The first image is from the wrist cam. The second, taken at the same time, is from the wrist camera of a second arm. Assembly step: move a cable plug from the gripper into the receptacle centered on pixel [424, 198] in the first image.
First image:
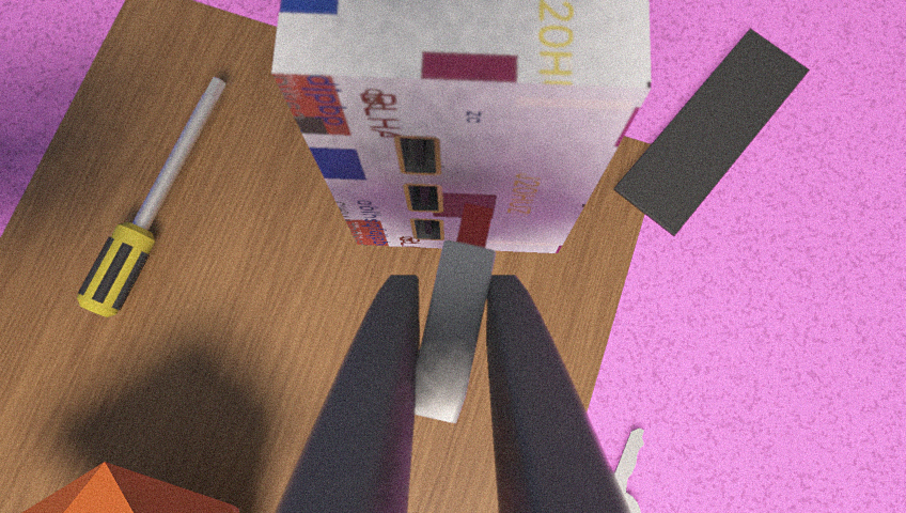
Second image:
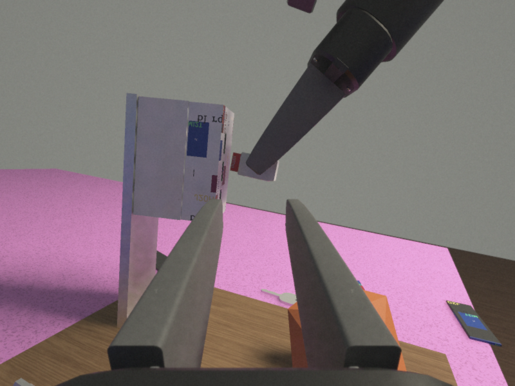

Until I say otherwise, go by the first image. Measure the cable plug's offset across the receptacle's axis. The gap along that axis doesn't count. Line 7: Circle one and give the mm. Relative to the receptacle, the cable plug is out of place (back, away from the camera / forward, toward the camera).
Forward, toward the camera, 10.7 mm
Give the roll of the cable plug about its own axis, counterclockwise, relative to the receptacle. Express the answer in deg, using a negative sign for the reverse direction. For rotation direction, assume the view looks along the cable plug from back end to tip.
0
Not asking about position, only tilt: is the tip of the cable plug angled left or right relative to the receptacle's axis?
right
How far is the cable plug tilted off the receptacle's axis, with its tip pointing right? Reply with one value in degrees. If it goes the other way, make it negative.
10
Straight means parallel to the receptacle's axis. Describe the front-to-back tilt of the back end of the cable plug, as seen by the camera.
Leaning away from the camera
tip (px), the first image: [478, 214]
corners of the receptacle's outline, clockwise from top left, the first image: [407, 184], [437, 186], [438, 211], [412, 210]
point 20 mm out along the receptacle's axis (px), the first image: [419, 276]
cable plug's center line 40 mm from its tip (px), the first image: [441, 383]
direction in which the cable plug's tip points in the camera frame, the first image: [0.21, -0.96, 0.15]
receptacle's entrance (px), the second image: [222, 171]
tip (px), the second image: [232, 161]
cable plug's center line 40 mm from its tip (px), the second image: [269, 169]
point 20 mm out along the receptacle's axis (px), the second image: [242, 173]
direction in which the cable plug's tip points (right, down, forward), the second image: [-0.95, -0.22, 0.22]
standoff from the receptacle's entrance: 6.9 mm
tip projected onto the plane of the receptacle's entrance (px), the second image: [225, 160]
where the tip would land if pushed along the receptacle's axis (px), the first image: [479, 186]
